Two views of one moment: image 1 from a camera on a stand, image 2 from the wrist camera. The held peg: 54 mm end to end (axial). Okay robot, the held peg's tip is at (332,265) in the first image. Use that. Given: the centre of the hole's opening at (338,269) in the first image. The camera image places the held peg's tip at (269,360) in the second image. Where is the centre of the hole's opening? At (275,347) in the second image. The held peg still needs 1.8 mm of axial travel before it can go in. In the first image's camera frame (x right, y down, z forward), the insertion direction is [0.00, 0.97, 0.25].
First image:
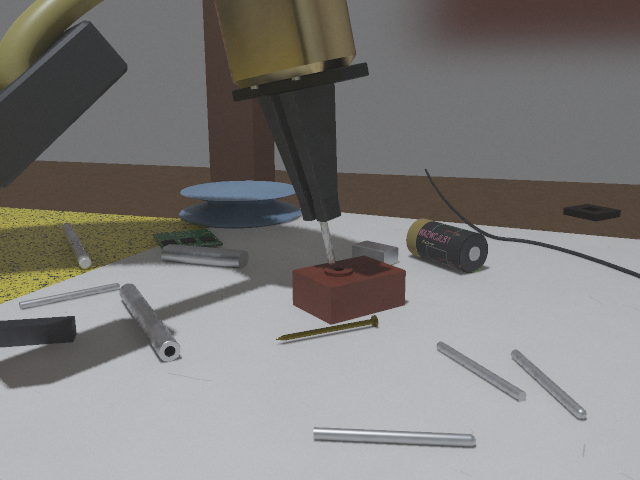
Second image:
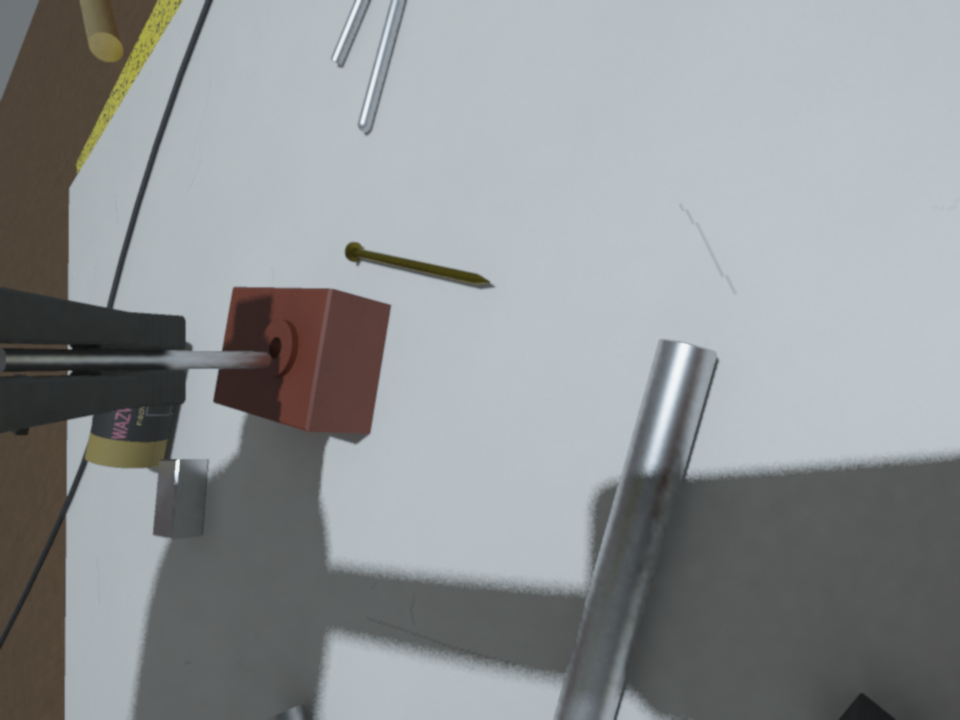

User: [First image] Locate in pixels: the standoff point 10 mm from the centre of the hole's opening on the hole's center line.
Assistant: (338,250)
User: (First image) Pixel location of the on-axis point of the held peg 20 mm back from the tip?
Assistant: (324,228)
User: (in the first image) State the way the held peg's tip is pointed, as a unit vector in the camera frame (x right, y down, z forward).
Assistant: [0.20, 0.95, 0.24]
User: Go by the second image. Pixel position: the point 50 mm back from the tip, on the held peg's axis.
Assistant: (32,360)
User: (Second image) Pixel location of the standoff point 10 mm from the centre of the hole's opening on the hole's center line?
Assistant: (238,341)
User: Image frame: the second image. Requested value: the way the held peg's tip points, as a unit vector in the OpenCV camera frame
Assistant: [0.50, 0.00, 0.87]
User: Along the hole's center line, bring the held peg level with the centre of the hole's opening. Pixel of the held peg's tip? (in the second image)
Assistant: (276,360)
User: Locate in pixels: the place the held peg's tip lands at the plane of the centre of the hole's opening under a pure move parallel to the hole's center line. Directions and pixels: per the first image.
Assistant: (332,268)
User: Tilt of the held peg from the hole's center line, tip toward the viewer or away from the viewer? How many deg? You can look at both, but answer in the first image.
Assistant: 0°
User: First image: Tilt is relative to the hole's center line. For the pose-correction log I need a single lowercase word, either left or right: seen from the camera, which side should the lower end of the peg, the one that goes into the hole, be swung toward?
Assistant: left
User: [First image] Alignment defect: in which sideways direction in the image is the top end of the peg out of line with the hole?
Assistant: Left
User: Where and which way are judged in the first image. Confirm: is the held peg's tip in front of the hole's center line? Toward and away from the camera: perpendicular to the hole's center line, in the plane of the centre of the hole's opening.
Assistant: no
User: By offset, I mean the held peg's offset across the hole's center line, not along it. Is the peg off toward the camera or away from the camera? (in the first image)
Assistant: away from the camera
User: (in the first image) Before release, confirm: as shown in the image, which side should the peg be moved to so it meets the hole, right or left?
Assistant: Right
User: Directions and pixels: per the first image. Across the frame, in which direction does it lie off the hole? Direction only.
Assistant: left
